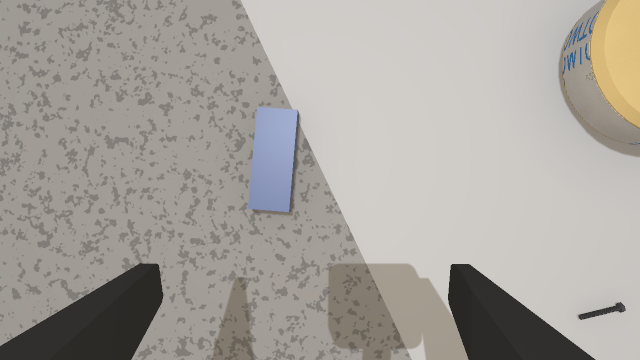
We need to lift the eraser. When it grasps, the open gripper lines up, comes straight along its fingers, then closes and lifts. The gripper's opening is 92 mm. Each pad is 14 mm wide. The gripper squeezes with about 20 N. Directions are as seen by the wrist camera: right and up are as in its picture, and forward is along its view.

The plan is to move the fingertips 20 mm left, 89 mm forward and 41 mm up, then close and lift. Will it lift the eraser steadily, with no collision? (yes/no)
no

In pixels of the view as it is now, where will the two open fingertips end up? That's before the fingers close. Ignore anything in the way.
[185, 163] and [359, 163]

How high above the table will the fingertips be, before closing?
16 mm

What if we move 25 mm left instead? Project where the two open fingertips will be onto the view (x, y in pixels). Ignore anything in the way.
[83, 280] and [369, 281]

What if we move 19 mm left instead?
[101, 280] and [388, 281]
